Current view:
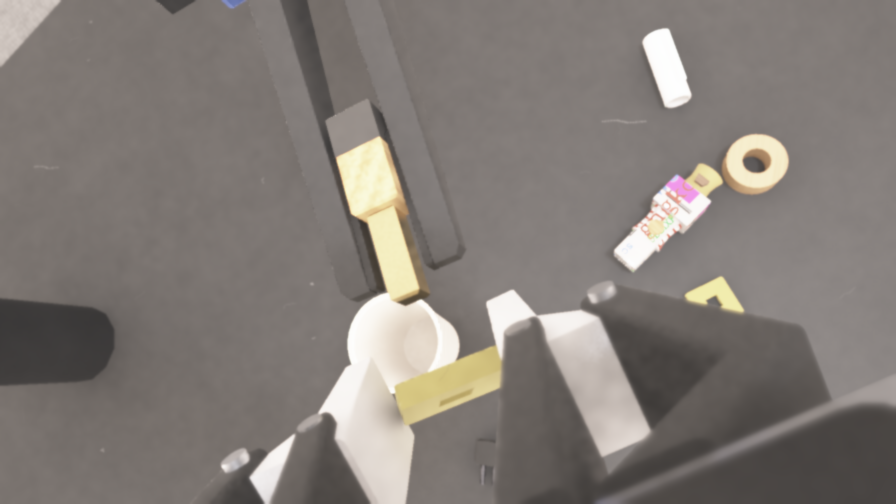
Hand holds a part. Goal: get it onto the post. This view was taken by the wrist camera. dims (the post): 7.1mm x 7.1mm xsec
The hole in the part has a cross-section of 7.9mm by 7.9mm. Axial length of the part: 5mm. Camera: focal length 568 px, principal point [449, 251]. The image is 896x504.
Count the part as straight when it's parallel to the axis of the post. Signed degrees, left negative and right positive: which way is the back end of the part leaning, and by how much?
+5°

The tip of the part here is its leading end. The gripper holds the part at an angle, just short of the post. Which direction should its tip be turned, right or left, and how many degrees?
Right, 5 degrees

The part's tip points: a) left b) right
a

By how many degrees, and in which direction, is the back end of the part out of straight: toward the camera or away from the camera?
2°, toward the camera

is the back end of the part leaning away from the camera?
no

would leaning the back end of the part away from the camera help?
yes

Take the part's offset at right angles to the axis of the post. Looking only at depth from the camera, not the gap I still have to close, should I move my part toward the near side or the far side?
Toward the near side.

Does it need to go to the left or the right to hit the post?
left

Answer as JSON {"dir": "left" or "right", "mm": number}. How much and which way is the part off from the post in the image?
{"dir": "right", "mm": 2.8}

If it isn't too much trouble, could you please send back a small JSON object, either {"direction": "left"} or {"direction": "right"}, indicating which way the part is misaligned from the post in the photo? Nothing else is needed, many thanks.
{"direction": "right"}
